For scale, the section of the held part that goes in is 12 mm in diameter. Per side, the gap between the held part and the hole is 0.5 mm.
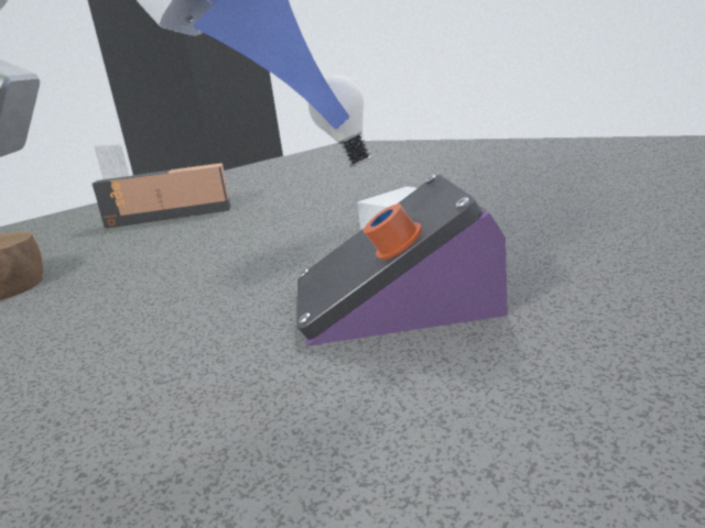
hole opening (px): (381, 217)
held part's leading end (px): (361, 162)
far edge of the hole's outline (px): (379, 214)
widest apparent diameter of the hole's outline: 29 px
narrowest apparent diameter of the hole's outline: 8 px
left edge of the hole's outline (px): (370, 226)
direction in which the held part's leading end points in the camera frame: [0.41, 0.89, 0.20]
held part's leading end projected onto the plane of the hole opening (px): (394, 207)

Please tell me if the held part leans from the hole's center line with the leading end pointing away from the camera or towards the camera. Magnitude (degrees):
towards, 9°

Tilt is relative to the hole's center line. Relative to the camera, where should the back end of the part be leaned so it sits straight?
Toward the camera

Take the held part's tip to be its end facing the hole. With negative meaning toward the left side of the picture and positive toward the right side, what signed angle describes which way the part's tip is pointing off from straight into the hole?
-13°
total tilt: 16°
